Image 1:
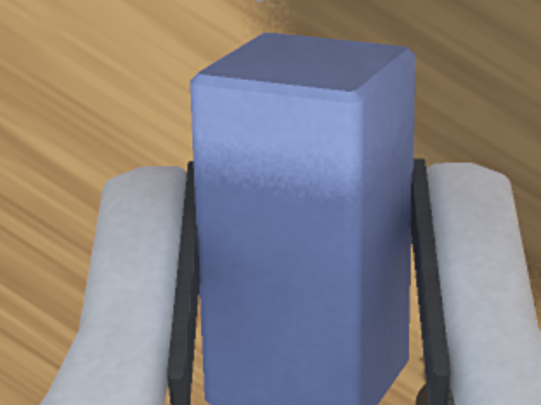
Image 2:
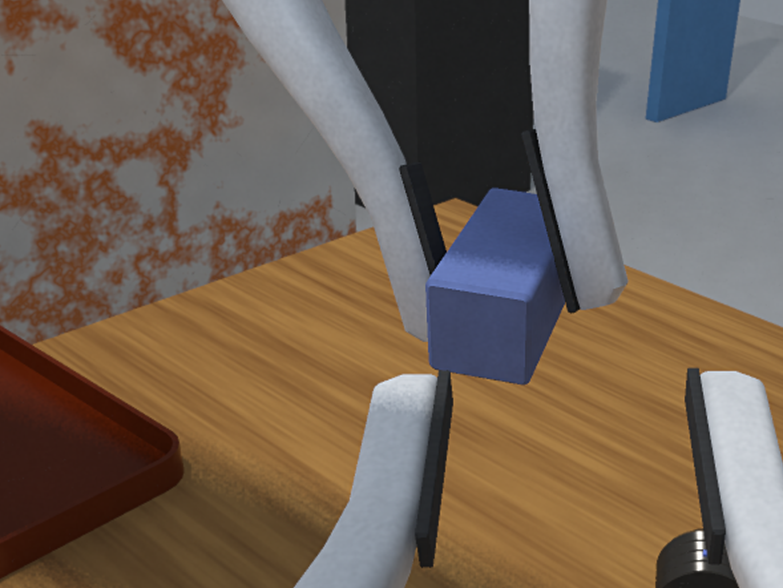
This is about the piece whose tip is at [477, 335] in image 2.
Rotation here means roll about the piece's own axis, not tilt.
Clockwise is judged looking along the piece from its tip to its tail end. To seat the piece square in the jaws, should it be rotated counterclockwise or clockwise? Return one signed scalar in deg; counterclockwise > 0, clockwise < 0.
22.8
